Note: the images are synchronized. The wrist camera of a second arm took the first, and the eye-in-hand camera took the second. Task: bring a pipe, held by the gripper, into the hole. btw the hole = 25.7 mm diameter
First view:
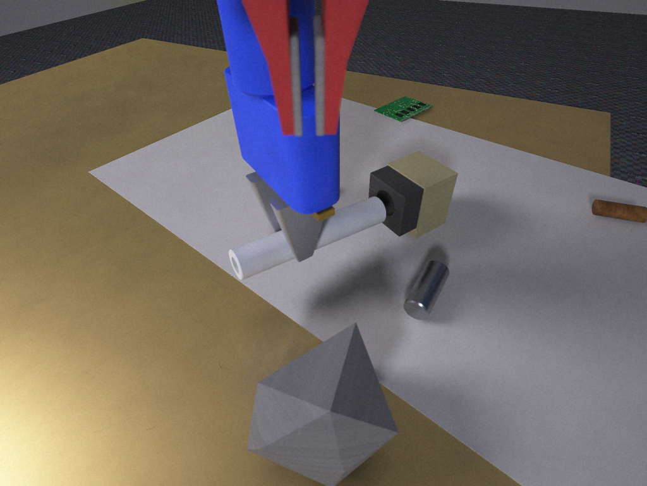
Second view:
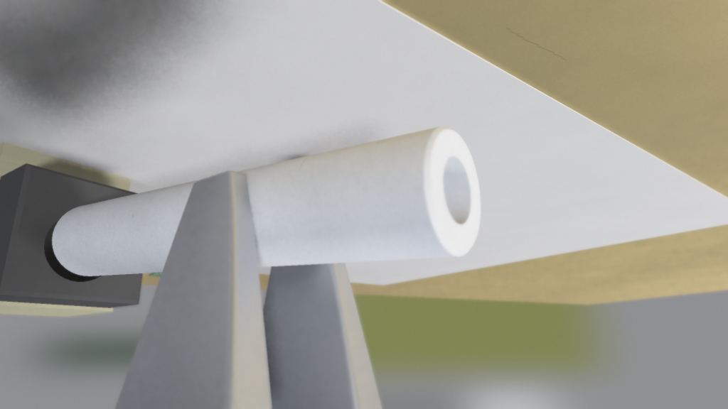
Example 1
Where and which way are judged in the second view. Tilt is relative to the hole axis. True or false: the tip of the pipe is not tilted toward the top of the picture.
False
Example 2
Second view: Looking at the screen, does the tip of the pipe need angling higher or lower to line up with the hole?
Lower
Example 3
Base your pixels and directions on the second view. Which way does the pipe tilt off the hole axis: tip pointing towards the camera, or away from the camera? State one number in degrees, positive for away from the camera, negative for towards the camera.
+2
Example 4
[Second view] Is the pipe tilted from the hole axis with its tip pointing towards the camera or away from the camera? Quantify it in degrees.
Away, 2 degrees
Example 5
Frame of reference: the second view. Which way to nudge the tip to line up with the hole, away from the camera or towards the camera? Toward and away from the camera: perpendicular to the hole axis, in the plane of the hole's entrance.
Away
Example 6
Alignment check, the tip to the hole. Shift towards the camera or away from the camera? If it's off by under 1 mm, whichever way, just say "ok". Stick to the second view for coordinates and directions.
Away
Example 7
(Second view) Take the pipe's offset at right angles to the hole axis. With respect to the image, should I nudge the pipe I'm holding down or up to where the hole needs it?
down
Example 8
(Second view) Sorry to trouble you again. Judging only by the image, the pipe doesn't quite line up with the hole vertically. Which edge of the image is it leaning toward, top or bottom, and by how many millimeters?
Top, 2 mm
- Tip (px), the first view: [377, 209]
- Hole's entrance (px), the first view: [385, 203]
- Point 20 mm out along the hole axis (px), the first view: [368, 210]
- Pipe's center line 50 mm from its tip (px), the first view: [332, 227]
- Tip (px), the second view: [91, 240]
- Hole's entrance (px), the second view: [82, 247]
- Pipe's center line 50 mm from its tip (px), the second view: [176, 228]
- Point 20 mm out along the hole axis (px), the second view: [111, 239]
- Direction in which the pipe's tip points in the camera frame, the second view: [-0.83, 0.11, 0.55]
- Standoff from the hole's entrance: 12 mm
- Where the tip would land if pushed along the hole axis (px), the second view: [74, 245]
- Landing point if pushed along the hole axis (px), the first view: [387, 204]
